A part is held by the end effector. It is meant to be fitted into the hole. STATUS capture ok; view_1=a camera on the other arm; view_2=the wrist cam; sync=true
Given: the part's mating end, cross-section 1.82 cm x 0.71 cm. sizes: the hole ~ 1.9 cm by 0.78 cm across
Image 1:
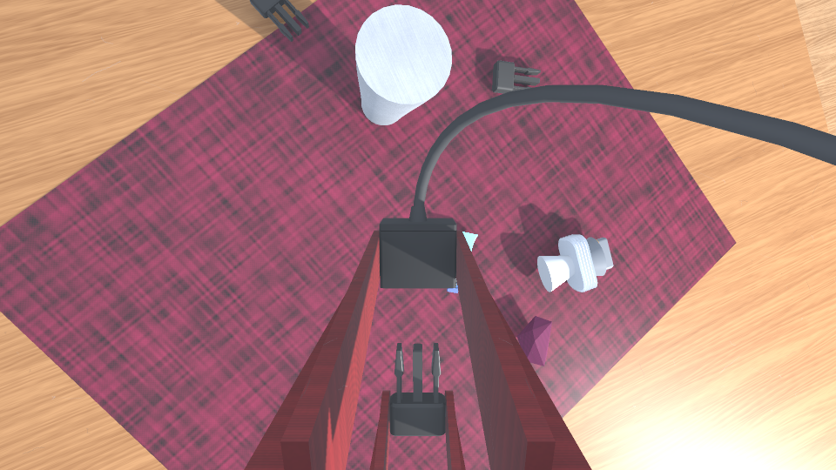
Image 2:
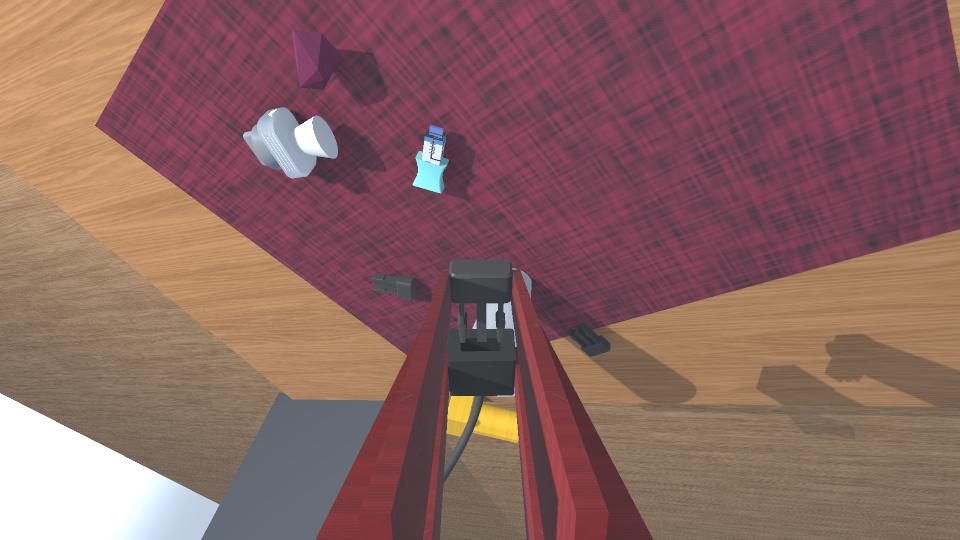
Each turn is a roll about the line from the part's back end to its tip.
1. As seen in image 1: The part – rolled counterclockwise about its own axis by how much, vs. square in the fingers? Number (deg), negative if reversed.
0
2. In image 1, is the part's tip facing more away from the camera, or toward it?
Toward
